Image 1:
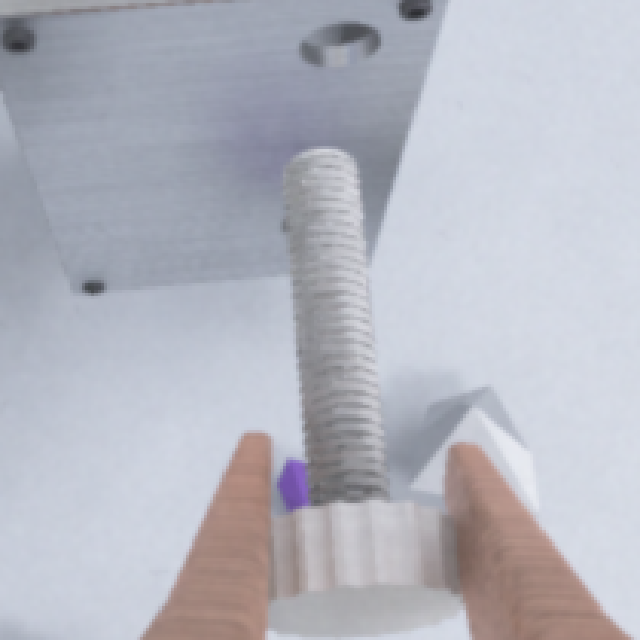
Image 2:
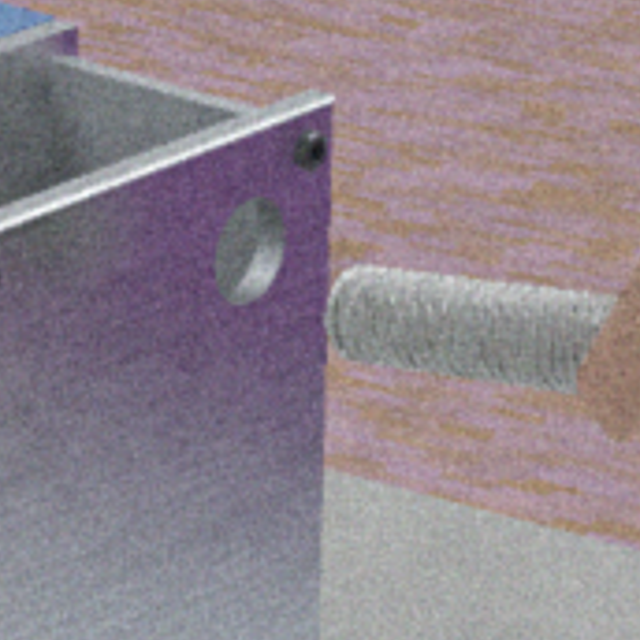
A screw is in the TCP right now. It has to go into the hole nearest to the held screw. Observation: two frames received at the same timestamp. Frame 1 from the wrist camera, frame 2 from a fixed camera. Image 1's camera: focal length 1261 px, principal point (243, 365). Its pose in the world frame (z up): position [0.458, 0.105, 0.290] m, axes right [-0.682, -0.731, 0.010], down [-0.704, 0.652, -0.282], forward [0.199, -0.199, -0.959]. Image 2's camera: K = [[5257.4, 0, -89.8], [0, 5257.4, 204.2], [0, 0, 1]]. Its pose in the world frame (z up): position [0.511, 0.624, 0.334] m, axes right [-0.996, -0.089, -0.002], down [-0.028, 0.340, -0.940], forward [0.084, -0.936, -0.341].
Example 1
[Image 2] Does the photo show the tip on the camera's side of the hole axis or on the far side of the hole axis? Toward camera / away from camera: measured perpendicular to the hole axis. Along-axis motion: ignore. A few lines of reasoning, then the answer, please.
Image 2: tip at (356, 313), hole at (250, 251)
Image 1: tip at (319, 169), hole at (339, 45)
Let g be the gap along the axis, d the offset away from image 2's camera, and s the offset downward in image 2
s ≈ 3.4 mm
In image 2 it looks 14.3 mm out along the axis: 0.81 g + 0.58 d = 14.3
In image 1 it looks -5.7 mm across the axis (right is positive): 0.83 d - 0.56 s = -5.7
Solving: g = 20.9 mm, d = -4.6 mm
So: Camera's side
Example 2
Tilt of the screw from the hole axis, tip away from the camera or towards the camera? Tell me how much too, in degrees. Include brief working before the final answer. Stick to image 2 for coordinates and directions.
If it were straight, the screw would be seen about 56° from end-on
It's seen about 49° from end-on
Its rear end leans 56 - 49 = 7° towards the camera, so its tip points away from the camera
So: Away, 7°
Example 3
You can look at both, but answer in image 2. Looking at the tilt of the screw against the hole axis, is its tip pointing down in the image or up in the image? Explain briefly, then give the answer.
Tip at (356, 313)
30 mm back along its center line: (552, 340)
If it were straight, that would be at (561, 375)
The difference has a component of 31.7 px up in the image
At about 8.67 px/mm, that's 31.7 / 8.67 = 3.7 mm
Its rear end leans asin(3.7 / 30) = 7° that way, so its tip points down in the image
So: Down
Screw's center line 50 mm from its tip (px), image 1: (346, 466)
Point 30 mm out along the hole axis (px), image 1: (362, 217)
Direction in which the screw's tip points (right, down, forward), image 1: [-0.05, -0.90, 0.43]
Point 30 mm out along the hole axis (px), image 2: (446, 310)
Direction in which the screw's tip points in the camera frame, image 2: [-0.69, -0.09, 0.72]
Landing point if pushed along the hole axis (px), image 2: (220, 271)
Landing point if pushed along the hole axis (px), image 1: (304, 52)
